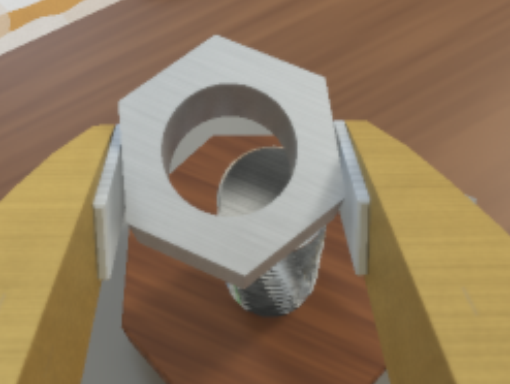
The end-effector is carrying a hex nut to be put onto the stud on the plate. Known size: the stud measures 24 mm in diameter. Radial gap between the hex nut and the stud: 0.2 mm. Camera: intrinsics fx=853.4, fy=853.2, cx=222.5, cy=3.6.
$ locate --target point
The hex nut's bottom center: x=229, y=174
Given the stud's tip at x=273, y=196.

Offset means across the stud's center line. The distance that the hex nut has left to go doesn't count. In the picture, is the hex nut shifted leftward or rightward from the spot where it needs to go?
It's shifted leftward.
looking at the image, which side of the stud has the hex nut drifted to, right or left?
left
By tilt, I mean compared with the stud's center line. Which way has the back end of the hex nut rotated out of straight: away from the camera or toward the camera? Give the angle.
Toward the camera, 9°
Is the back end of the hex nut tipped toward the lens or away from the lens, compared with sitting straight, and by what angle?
Toward the lens, 9°
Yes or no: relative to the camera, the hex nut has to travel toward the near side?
Yes
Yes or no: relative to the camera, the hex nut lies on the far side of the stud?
Yes
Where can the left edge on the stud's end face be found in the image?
x=220, y=196
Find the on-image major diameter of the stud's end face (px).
106
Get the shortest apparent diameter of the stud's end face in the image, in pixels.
101
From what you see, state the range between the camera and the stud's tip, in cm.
17.9 cm
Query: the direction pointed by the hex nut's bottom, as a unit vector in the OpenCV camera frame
[0.01, 0.42, 0.91]
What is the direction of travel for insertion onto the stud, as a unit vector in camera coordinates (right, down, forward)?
[0.03, 0.55, 0.83]
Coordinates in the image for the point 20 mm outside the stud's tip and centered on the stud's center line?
x=275, y=157
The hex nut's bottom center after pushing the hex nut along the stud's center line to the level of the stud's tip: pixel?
x=230, y=185
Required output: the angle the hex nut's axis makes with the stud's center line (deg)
9
